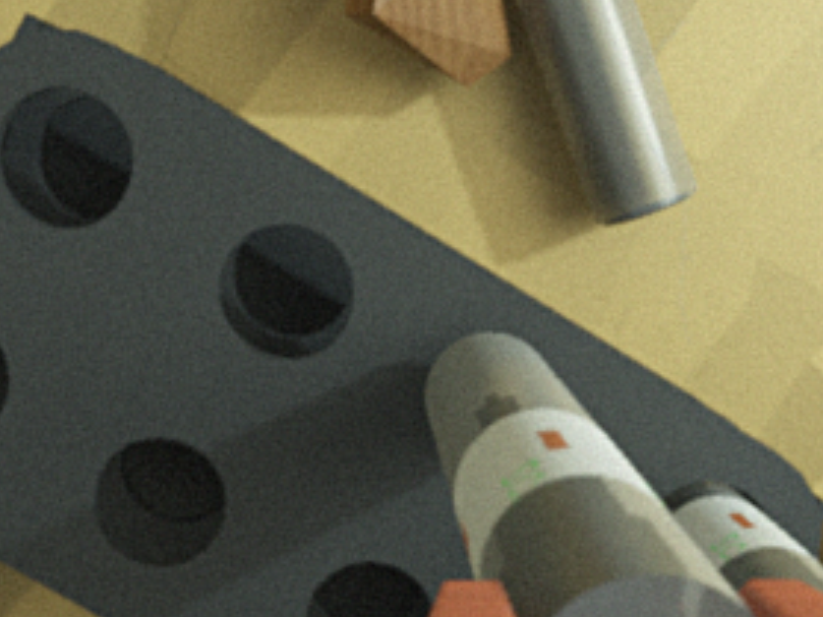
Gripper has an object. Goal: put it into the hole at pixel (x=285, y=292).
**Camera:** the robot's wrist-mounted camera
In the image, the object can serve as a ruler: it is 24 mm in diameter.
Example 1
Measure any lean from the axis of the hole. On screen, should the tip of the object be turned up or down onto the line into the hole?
down

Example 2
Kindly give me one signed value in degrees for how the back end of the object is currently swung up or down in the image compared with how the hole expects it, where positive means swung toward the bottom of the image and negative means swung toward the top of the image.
+2°

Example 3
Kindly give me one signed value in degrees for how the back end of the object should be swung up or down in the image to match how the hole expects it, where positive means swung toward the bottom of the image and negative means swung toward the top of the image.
-2°

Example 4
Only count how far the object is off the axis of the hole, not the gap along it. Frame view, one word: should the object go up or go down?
up

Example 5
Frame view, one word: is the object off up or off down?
down

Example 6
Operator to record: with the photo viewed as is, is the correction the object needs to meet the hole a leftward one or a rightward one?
Leftward

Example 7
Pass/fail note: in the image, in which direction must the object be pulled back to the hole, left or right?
Left
